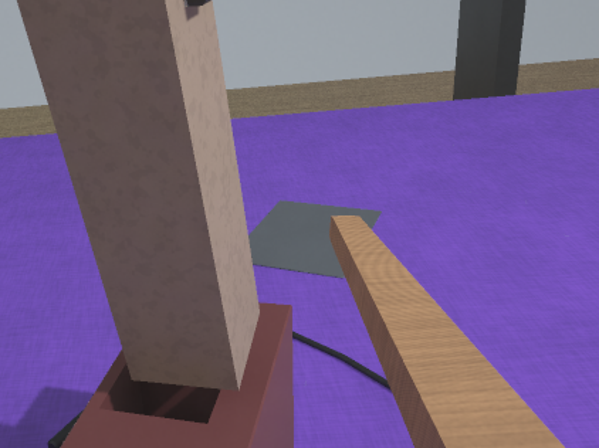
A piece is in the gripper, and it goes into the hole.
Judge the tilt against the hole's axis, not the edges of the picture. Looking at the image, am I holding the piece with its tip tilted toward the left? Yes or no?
No
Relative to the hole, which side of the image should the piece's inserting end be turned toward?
Left
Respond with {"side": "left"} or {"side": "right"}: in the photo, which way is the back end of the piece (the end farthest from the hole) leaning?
{"side": "left"}
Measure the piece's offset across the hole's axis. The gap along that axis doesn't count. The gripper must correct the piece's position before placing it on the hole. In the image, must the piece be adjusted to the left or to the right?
To the left
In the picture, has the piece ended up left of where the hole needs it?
No
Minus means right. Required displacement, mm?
11.5 mm
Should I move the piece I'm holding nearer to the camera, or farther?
I should move it nearer.
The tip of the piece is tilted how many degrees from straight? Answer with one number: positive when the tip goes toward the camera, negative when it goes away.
-11°
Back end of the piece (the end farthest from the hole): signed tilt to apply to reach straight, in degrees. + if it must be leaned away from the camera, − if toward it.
11°
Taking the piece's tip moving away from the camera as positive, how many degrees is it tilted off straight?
11°
